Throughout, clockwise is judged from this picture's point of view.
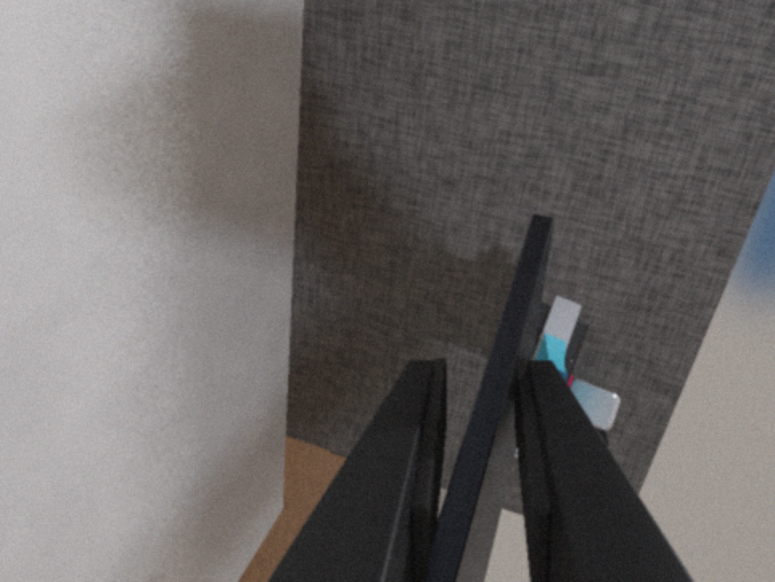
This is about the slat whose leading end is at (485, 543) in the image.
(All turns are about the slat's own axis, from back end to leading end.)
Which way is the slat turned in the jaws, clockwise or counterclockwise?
clockwise
